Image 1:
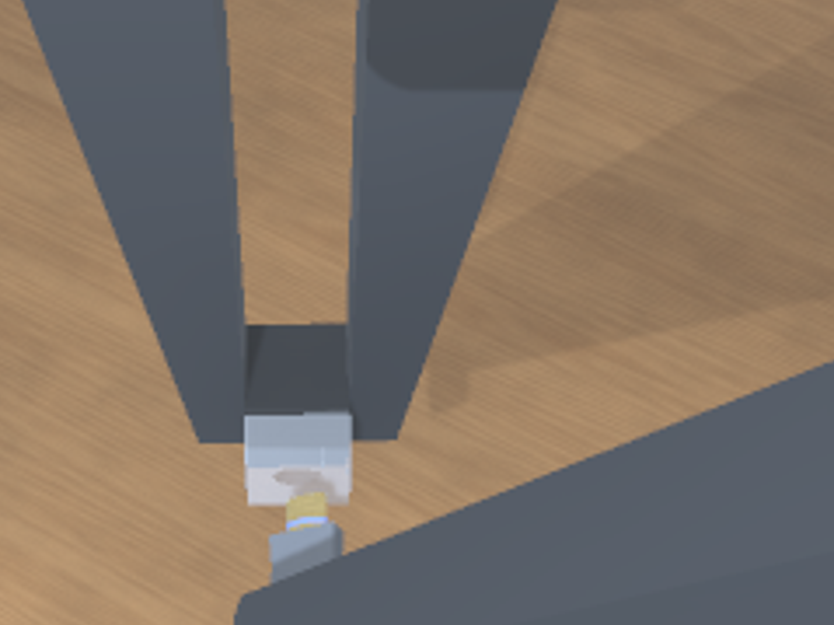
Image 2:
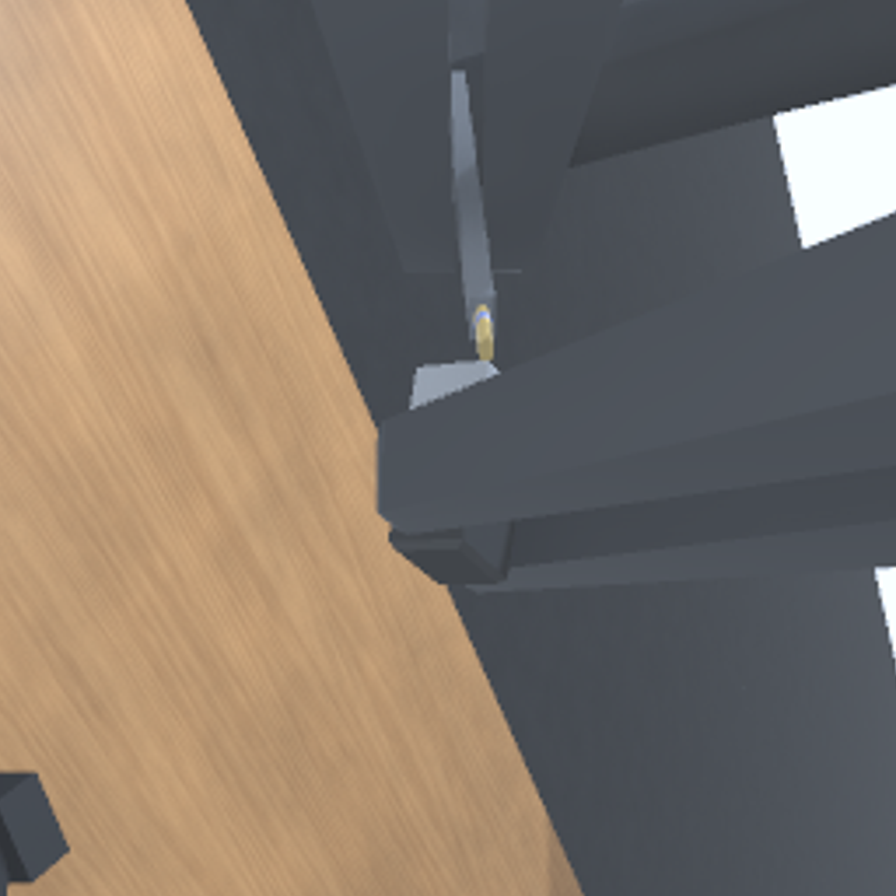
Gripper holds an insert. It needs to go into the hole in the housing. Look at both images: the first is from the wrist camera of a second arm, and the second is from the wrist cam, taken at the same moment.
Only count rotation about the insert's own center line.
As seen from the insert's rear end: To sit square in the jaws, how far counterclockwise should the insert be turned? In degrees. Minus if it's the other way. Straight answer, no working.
0
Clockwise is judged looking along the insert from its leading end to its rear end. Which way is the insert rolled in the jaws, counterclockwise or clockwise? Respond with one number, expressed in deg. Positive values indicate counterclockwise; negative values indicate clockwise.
0
